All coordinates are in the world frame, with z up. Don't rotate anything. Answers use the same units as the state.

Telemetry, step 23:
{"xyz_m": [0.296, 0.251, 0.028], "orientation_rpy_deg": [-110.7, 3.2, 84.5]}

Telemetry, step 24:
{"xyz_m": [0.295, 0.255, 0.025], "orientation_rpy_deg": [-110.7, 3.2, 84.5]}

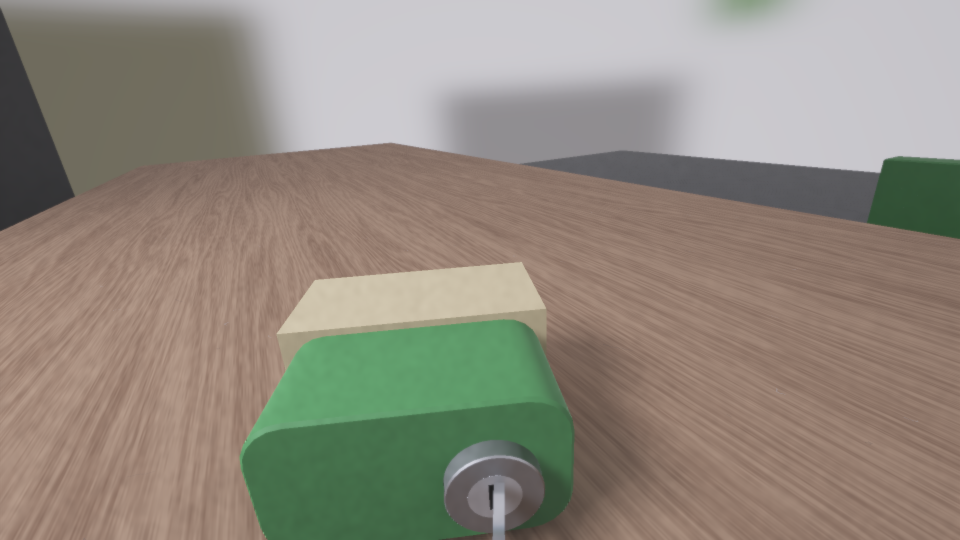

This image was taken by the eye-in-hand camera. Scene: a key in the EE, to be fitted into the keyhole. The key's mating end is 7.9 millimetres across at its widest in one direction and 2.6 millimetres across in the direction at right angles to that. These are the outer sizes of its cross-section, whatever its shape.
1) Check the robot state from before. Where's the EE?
[0.295, 0.255, 0.025]
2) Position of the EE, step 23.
[0.296, 0.251, 0.028]
